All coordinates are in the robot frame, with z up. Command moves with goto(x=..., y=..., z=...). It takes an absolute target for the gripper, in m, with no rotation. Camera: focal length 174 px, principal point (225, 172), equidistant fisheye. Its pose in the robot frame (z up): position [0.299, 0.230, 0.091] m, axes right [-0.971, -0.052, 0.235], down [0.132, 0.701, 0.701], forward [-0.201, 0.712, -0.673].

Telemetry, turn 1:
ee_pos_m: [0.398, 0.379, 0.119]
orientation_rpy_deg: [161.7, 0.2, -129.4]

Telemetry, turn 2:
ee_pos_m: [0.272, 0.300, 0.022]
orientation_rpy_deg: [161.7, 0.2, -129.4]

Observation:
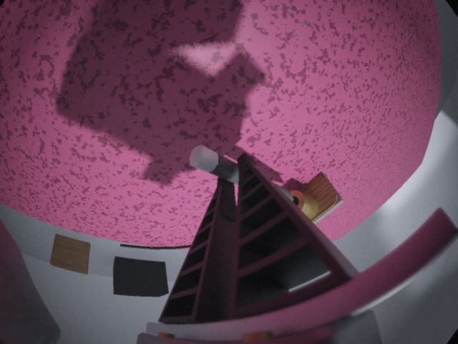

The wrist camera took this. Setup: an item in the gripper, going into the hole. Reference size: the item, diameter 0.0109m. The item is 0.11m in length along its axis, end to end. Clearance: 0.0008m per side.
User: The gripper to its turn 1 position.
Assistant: goto(x=0.398, y=0.379, z=0.119)
